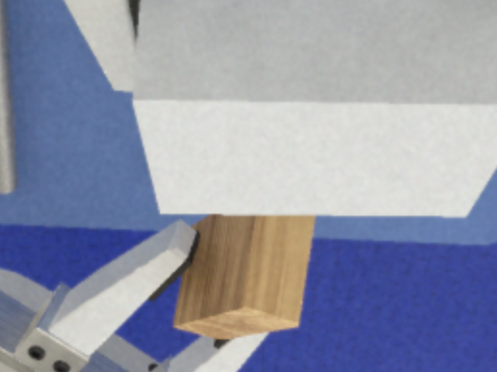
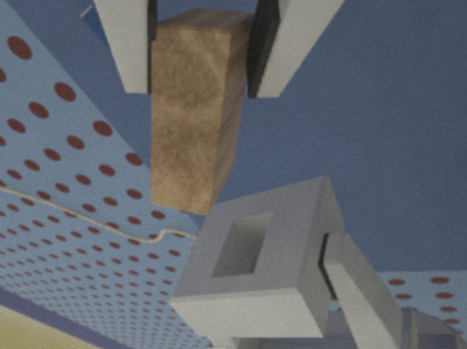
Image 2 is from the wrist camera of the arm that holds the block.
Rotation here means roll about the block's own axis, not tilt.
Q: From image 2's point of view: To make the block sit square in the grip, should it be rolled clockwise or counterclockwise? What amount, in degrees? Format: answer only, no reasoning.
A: counterclockwise, 20°
